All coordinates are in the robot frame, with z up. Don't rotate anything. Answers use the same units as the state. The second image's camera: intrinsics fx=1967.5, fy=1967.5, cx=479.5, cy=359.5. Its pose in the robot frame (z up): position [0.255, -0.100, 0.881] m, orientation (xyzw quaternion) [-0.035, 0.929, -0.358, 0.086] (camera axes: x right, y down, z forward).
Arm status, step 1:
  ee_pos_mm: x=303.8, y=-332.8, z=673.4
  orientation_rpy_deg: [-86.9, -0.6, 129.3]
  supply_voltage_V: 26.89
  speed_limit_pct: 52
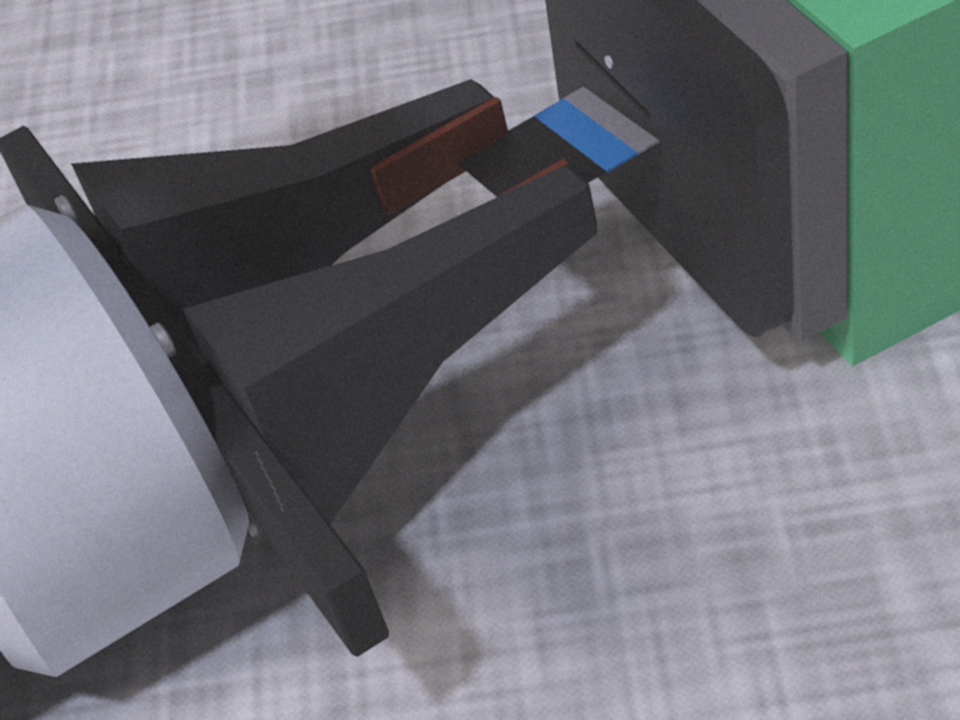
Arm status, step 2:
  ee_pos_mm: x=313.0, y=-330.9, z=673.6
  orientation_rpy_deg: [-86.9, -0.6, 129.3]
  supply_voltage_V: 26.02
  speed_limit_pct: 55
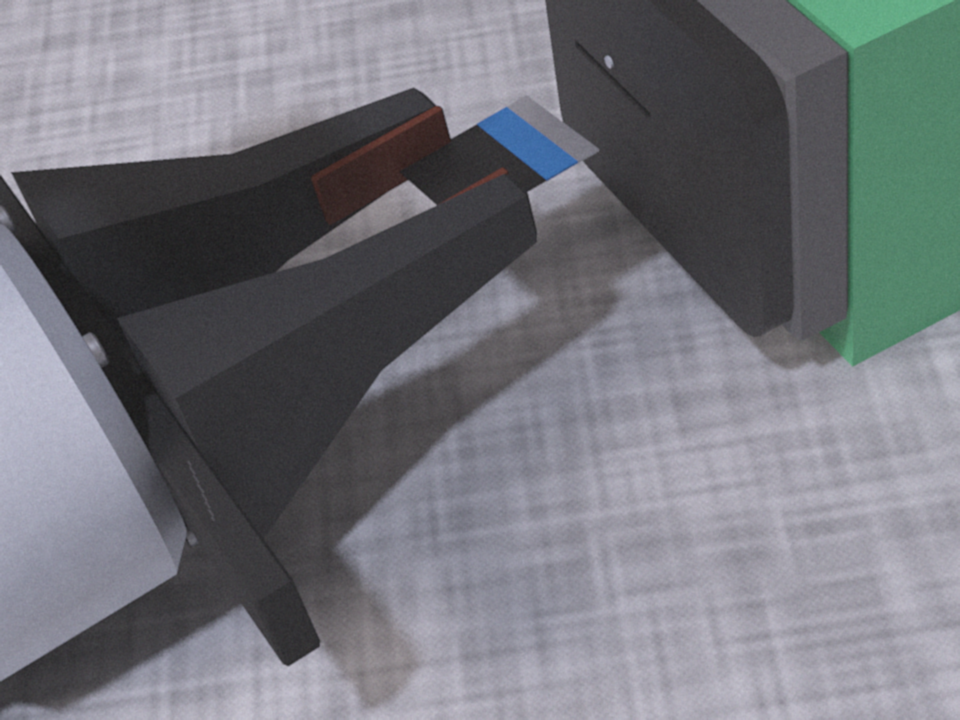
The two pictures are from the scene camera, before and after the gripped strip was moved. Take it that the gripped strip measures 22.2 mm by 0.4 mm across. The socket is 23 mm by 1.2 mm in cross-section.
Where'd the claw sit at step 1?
x=303.8, y=-332.8, z=673.4
